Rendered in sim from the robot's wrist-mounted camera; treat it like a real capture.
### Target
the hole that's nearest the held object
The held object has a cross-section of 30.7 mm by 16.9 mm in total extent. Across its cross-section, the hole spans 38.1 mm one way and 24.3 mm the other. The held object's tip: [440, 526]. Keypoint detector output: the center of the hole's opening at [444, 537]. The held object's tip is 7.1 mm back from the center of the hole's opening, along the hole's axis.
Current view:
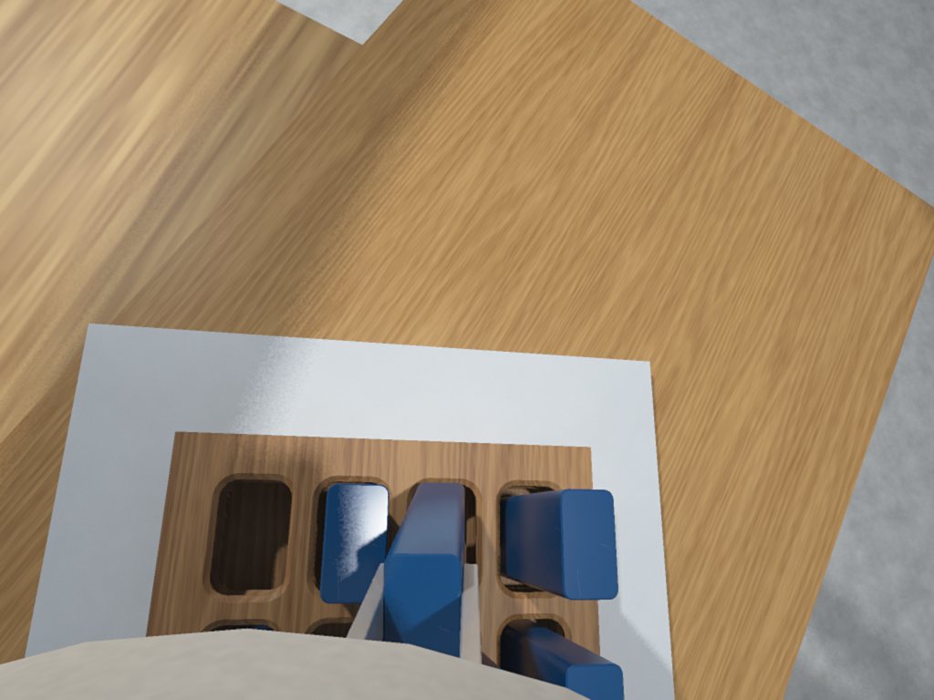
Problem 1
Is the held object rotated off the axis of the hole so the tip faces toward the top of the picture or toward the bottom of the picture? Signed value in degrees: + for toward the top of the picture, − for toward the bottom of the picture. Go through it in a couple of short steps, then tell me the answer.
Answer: Tip at [440, 526]
50 mm back along its center line: [431, 573]
If it were straight, that would be at [470, 528]
The difference has a component of 46.1 px toward the bottom of the picture
At about 3.87 px/mm, that's 46.1 / 3.87 = 11.9 mm
Its tail end leans asin(11.9 / 50) = 14° that way, so its tip points toward the top of the picture
So: 14
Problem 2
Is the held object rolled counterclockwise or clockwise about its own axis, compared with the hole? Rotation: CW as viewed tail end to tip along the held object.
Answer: Counterclockwise
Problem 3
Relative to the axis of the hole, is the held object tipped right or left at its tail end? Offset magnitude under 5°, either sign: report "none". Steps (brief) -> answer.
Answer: Tip at [440, 526]
50 mm back along its center line: [431, 573]
If it were straight, that would be at [470, 528]
The difference has a component of 36.9 px left
At about 3.62 px/mm, that's 36.9 / 3.62 = 10.2 mm
Its tail end leans asin(10.2 / 50) = 12° that way, so its tip points right
So: Left
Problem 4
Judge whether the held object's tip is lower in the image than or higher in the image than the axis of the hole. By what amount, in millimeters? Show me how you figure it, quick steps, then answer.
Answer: Tip at [440, 526], hole at [444, 537]
Gap along the axis ≈ 7.1 mm
Pushed straight in, it lands at [437, 525]
Its miss has a component of 11.6 px toward the top of the picture
Scale that way ≈ 2.88 px/mm
Offset = 11.6 / 2.88 = 4.0 mm
So: Higher, 4.0 mm
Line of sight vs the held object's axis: 15°
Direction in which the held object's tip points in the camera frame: [0.00, 0.03, 1.00]
